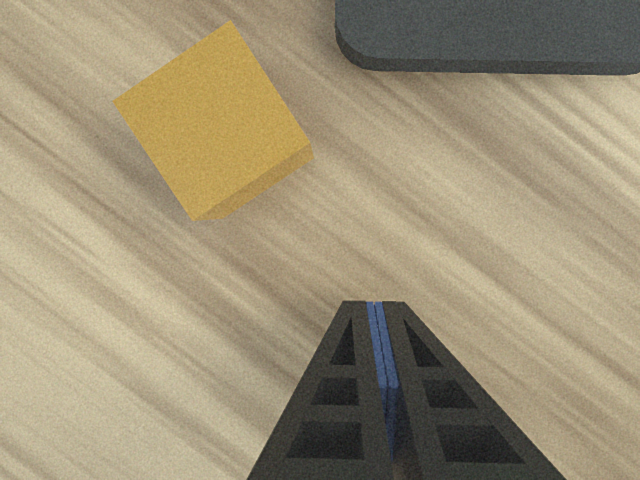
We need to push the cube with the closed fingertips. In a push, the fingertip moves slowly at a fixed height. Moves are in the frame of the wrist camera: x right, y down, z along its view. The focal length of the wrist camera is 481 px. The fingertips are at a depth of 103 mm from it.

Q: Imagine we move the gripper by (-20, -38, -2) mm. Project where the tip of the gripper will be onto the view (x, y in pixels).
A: (279, 155)

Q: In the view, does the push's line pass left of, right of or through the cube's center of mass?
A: Right of it

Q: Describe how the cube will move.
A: It slides, and turns counterclockwise by about 20° (seen from above).
